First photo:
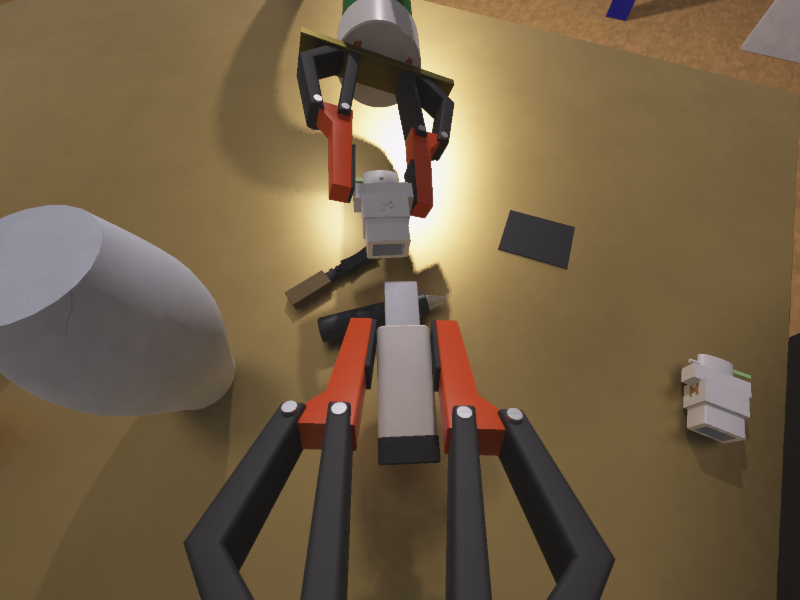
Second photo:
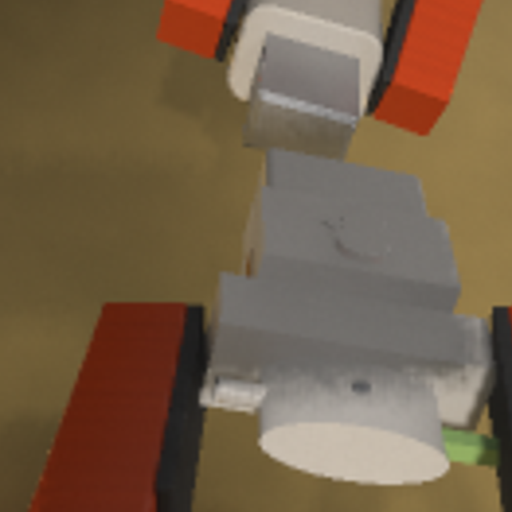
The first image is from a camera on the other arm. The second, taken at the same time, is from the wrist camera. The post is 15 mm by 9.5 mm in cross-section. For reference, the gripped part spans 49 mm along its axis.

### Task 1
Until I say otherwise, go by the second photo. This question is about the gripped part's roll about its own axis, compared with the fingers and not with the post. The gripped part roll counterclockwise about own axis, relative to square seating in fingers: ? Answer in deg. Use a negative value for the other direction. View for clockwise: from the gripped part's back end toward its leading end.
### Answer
-14

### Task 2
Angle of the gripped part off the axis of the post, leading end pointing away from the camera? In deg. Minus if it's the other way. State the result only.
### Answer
-1

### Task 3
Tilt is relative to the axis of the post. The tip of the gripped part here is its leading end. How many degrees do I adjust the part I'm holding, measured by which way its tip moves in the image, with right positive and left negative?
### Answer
4°

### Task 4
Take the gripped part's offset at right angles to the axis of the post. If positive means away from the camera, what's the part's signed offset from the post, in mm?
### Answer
+1.1 mm

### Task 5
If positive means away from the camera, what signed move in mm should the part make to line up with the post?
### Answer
-1.1 mm
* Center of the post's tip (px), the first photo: (400, 285)
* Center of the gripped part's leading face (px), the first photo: (388, 249)
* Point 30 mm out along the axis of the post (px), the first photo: (397, 232)
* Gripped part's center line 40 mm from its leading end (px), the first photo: (381, 187)
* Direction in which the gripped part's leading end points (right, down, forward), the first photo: [0.11, 0.90, -0.41]
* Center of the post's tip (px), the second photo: (300, 134)
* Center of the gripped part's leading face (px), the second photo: (331, 210)
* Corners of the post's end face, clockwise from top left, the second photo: (260, 94), (356, 121), (338, 173), (244, 147)
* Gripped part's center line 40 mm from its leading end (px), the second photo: (350, 399)
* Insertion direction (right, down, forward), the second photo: [0.02, -0.51, 0.86]
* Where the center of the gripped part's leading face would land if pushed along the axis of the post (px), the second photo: (333, 143)
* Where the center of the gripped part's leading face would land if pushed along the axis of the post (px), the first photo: (389, 285)

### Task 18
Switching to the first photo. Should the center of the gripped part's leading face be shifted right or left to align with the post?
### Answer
Right

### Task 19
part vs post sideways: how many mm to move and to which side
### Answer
4.9 mm, right
